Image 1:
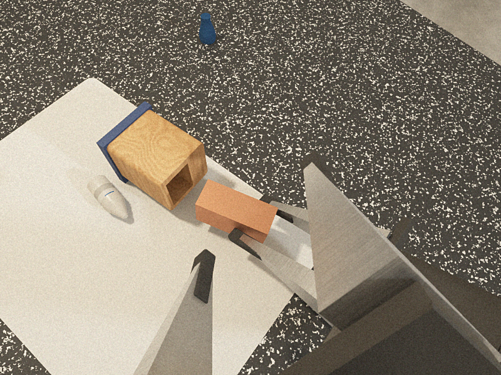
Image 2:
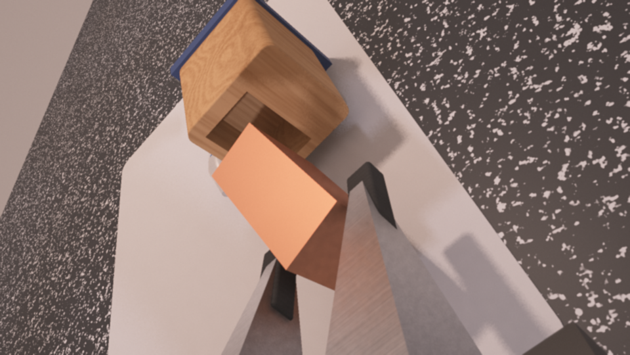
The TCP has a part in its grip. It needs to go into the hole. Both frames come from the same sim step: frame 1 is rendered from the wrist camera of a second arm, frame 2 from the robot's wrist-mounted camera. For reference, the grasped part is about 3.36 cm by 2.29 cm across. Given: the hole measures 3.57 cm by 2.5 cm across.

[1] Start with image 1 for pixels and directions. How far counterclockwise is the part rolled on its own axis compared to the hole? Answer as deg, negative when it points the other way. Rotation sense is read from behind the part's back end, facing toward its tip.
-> 0
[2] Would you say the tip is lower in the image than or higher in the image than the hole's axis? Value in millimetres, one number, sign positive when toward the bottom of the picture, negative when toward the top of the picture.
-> -0.1
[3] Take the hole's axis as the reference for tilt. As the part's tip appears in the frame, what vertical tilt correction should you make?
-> Tip tilted up
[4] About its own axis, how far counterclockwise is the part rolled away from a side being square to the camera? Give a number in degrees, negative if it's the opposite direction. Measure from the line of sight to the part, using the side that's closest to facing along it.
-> -21
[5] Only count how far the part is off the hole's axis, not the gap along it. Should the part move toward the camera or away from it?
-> away
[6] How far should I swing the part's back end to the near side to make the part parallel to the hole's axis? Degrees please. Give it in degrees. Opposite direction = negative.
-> 11
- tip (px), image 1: (201, 199)
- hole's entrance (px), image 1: (180, 185)
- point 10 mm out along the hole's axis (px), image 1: (189, 191)
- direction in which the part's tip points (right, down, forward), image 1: [-0.92, -0.38, 0.05]
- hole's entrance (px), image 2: (260, 137)
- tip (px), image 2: (264, 169)
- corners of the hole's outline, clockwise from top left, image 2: (246, 91), (311, 138), (271, 179), (205, 137)
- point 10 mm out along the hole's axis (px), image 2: (264, 151)
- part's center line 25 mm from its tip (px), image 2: (295, 201)
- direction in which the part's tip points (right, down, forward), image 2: [-0.49, -0.44, 0.75]
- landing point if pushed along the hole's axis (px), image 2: (253, 135)
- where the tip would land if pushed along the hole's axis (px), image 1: (179, 184)
